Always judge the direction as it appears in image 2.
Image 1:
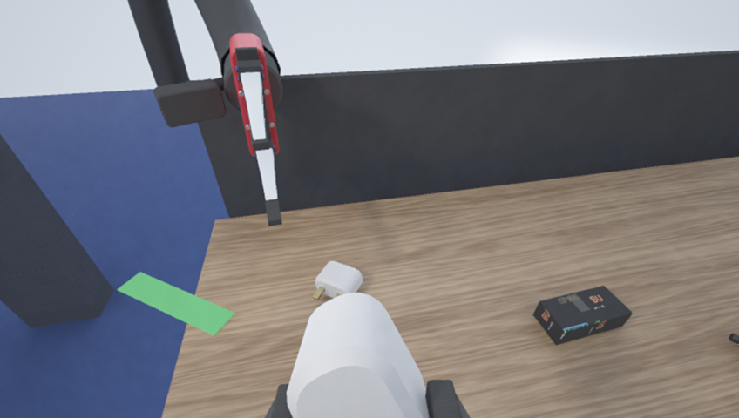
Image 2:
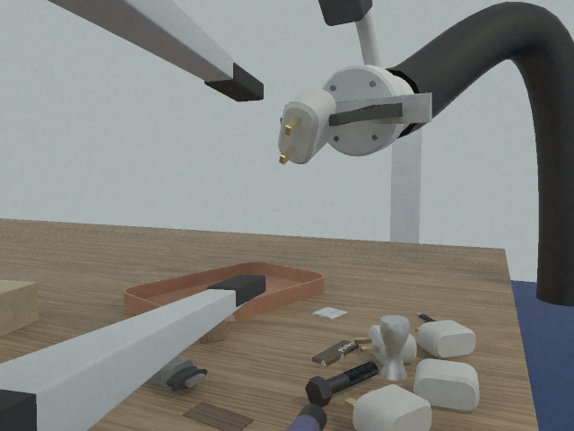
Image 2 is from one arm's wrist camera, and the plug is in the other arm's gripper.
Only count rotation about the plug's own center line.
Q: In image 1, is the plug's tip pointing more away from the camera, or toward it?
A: away

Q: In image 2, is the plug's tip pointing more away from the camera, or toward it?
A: toward

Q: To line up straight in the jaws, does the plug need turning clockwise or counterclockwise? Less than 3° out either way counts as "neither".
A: counterclockwise

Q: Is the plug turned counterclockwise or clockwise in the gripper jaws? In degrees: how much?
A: 27° clockwise
